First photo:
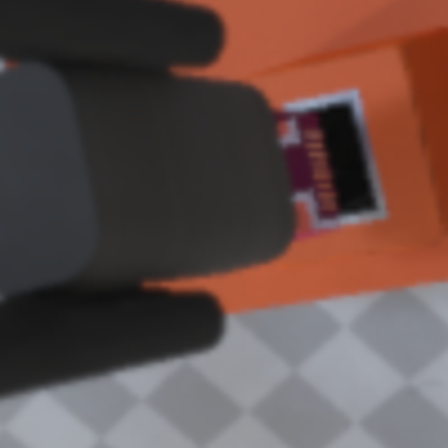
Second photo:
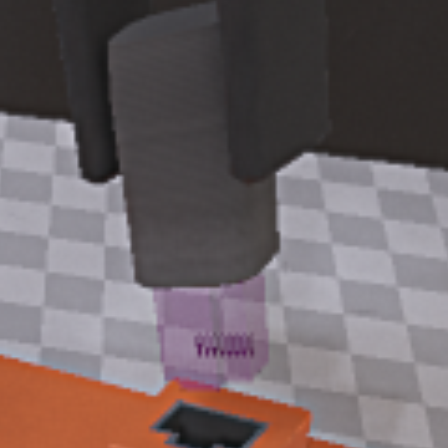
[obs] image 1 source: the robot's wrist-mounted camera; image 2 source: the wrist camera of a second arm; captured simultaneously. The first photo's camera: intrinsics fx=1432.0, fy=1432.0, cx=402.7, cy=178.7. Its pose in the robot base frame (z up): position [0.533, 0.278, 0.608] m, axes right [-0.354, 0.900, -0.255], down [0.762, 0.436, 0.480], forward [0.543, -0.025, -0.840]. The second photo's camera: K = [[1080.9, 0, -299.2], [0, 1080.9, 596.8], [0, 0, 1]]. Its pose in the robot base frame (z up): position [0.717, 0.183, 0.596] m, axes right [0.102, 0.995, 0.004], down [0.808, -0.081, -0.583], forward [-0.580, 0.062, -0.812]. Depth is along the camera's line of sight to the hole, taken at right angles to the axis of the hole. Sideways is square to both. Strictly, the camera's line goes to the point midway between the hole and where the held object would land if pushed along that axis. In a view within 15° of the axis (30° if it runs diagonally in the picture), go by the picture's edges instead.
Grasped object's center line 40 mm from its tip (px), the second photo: (186, 69)
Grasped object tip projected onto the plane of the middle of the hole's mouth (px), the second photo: (209, 426)
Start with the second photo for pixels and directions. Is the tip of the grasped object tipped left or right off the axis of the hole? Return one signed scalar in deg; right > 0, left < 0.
10.6
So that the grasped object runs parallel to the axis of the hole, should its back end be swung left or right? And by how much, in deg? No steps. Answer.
Right, 10.6°
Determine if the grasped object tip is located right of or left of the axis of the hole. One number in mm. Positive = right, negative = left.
0
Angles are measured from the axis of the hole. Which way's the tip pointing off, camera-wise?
Toward the camera.
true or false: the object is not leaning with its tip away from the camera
true
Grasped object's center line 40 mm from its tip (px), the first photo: (62, 179)
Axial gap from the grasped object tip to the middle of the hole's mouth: 9 mm
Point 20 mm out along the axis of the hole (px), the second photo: (225, 301)
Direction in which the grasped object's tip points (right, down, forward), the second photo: [0.33, 0.79, 0.51]
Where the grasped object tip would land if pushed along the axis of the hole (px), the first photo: (335, 160)
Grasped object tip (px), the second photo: (216, 371)
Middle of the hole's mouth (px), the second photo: (209, 427)
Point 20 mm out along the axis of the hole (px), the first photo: (251, 204)
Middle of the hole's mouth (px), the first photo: (335, 160)
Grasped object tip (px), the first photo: (300, 179)
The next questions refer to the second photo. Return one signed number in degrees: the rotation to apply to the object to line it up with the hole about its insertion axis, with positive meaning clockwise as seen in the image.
4.6
